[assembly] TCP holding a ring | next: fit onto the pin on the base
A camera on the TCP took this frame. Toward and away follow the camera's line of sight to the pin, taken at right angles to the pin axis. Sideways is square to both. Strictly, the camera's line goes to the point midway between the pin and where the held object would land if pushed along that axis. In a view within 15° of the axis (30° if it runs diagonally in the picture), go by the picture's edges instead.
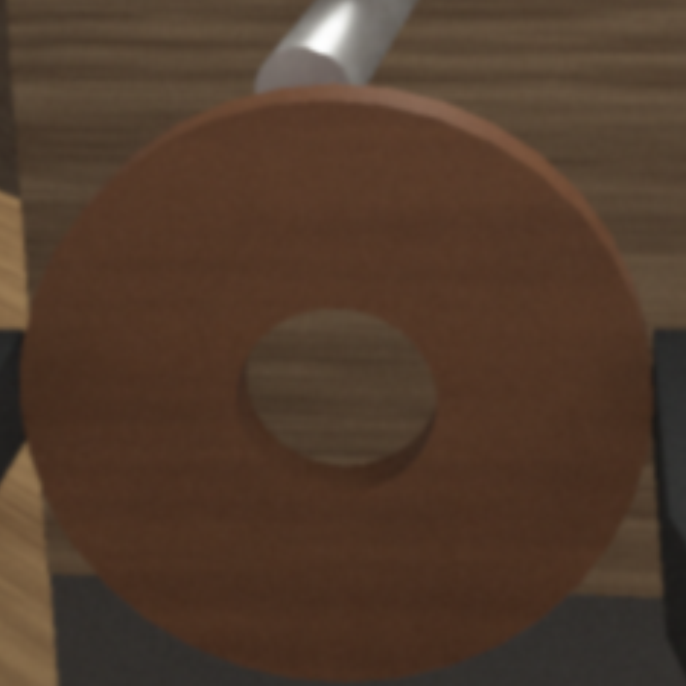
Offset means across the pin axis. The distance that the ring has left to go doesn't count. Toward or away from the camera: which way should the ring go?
Toward the camera
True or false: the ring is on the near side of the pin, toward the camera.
False
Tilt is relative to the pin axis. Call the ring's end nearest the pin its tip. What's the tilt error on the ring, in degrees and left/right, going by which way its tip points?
3.3° left
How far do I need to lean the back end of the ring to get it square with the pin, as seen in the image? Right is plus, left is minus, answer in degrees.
-3.3°
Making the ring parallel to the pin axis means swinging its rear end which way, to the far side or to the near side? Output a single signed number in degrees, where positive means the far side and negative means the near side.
+1.8
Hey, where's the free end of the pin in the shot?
(303, 93)
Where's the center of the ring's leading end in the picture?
(343, 376)
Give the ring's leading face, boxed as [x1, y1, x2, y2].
[37, 85, 648, 646]
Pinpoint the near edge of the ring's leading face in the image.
(485, 118)
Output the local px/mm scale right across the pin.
11.9
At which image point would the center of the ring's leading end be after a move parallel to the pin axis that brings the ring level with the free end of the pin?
(368, 319)
